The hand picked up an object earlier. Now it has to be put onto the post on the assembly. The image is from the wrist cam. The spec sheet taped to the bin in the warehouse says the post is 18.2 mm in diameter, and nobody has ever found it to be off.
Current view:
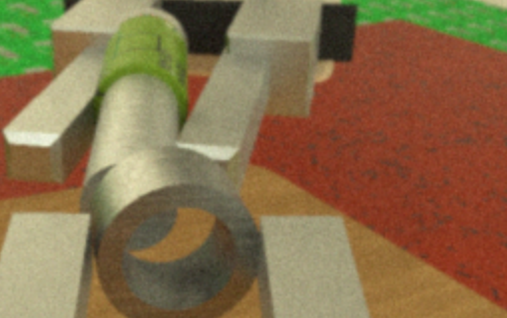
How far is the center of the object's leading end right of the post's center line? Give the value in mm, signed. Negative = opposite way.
6.5
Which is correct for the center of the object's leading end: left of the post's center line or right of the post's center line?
Right
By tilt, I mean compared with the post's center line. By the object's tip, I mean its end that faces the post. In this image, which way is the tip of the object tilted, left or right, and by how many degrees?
Left, 10 degrees
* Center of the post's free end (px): (128, 208)
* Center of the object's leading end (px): (163, 215)
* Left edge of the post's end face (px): (79, 204)
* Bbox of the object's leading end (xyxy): [88, 145, 237, 281]
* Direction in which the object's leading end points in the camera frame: [-0.10, -0.43, 0.90]
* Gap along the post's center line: 2.5 mm
